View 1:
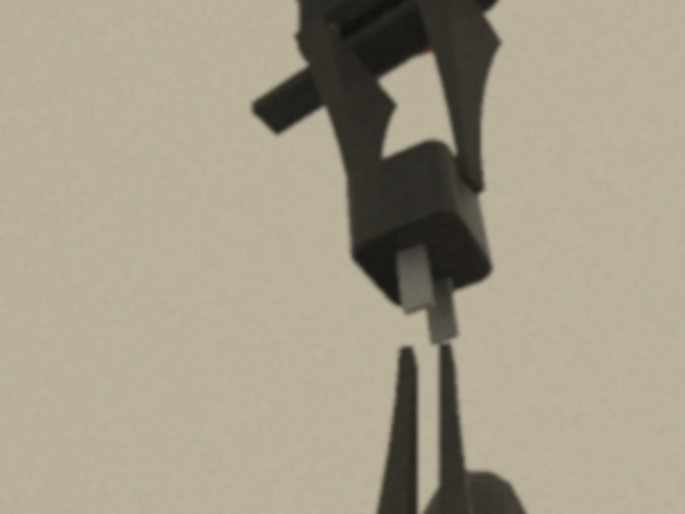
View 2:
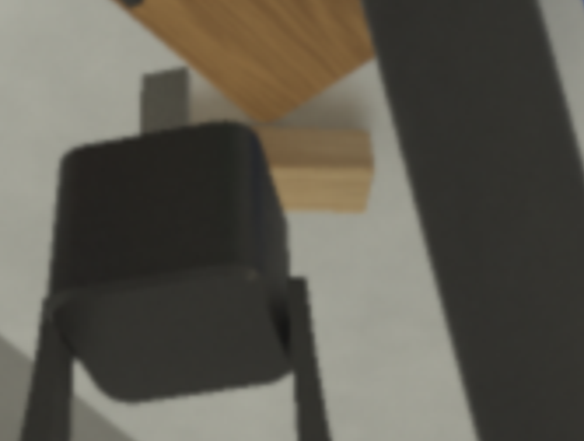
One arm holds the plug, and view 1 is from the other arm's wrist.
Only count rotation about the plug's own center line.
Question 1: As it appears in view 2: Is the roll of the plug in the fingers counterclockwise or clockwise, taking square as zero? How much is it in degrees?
8° counterclockwise
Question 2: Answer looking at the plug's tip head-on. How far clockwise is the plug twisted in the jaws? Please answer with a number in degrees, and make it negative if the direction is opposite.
8
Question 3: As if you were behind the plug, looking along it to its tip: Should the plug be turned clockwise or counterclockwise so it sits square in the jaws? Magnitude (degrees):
8° clockwise
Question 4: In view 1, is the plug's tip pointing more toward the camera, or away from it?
Toward
